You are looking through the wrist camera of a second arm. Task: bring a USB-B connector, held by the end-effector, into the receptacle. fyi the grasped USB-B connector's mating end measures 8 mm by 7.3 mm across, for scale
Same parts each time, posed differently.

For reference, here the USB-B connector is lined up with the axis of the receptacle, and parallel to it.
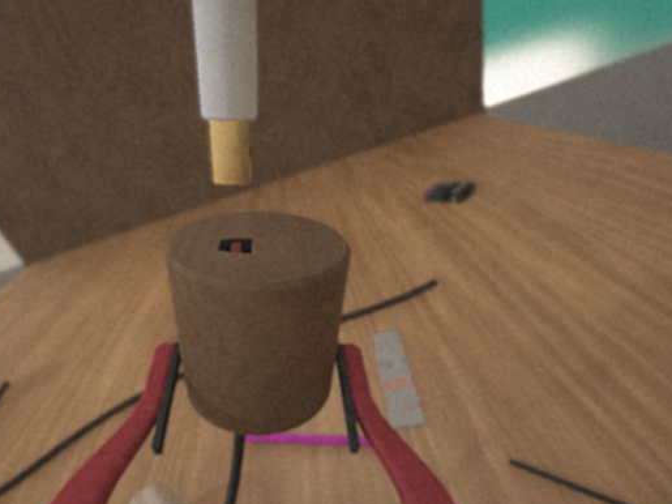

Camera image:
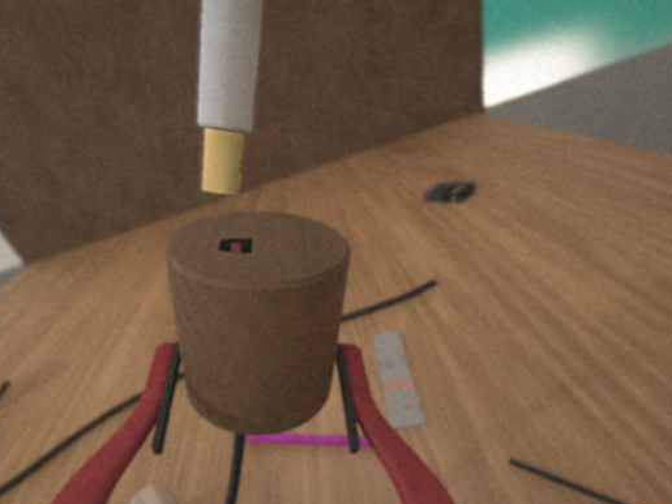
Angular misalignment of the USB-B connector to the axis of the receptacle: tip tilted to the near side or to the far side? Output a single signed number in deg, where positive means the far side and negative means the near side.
-8.6
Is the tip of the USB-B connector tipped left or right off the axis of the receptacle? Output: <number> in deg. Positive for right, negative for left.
-7.2
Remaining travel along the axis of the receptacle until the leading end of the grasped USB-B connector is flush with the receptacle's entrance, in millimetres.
12 mm

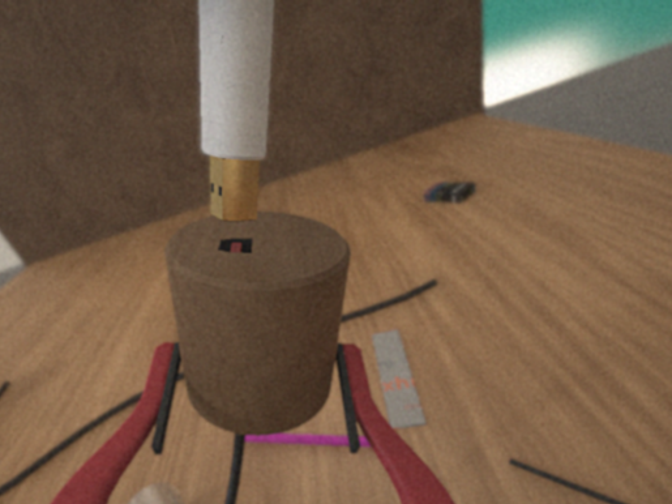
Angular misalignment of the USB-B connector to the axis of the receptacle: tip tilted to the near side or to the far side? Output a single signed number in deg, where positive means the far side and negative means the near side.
-5.9
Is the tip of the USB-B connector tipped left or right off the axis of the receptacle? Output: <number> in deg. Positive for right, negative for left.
-3.5
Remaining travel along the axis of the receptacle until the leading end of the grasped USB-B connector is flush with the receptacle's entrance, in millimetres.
8 mm

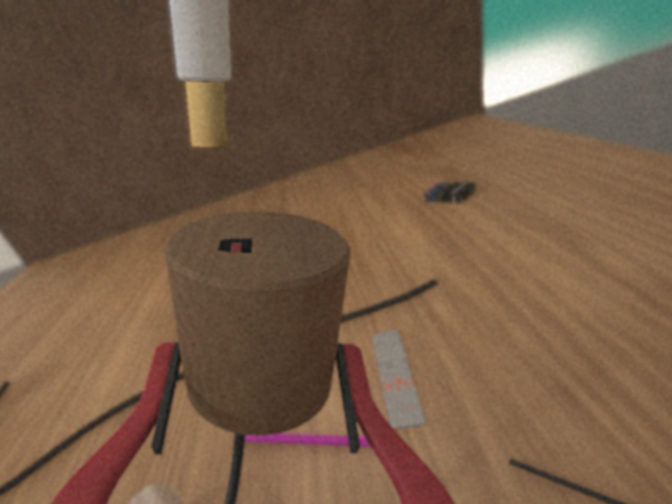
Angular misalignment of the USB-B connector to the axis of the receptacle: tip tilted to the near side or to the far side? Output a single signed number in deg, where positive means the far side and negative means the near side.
0.0
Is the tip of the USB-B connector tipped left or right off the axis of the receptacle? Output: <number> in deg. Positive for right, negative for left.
0.0
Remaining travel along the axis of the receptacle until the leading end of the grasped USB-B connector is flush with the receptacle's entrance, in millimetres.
20 mm

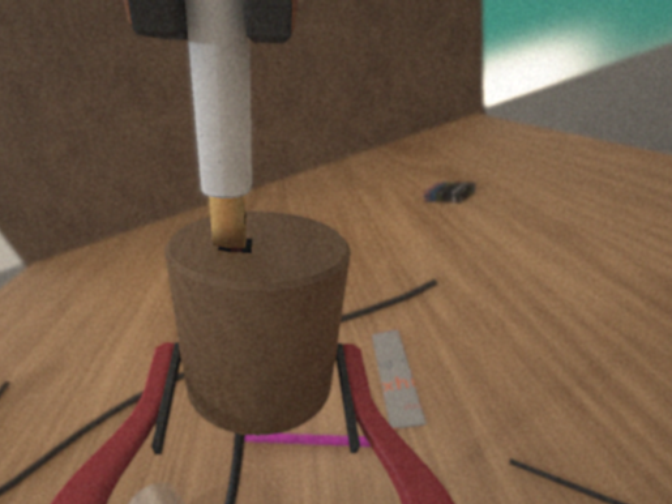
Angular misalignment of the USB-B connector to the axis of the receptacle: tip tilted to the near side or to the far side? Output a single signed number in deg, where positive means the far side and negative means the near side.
0.0
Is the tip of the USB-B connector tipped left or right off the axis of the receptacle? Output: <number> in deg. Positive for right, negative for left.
0.0
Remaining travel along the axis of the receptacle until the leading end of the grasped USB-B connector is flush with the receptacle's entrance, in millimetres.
1 mm

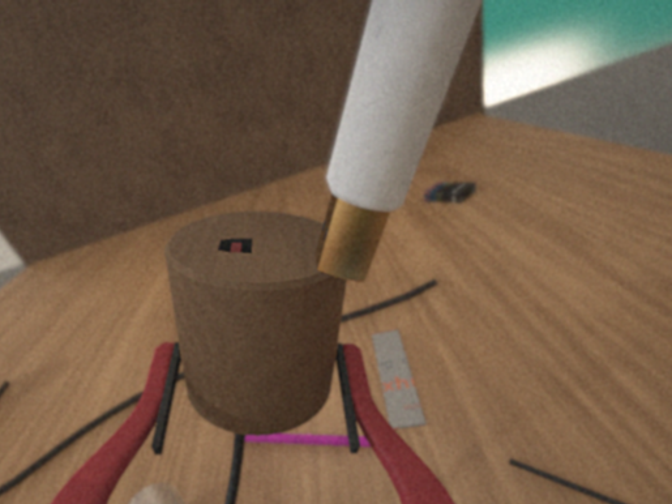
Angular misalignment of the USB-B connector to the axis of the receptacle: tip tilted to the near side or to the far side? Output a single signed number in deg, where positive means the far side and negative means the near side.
0.5
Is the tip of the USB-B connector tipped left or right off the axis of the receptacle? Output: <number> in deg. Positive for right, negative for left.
-9.6
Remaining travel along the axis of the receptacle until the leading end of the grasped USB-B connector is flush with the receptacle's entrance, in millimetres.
9 mm

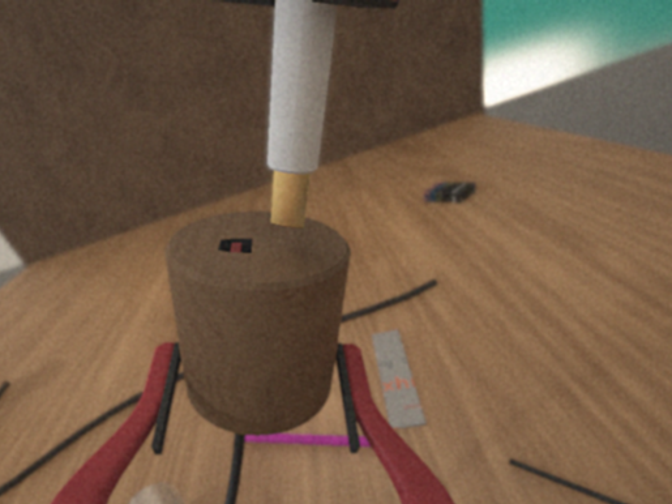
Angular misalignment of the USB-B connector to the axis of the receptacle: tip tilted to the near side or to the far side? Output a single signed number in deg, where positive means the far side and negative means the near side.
0.8
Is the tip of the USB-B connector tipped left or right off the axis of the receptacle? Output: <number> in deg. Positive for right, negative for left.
-2.4
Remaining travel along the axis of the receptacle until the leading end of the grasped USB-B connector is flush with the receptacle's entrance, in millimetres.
6 mm

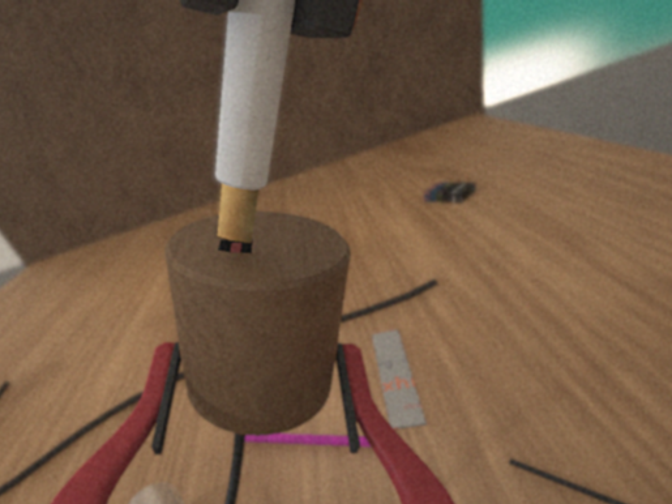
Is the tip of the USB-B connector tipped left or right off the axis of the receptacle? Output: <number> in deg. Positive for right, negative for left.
-8.5
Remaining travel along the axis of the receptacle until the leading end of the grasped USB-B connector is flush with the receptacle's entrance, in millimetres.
4 mm
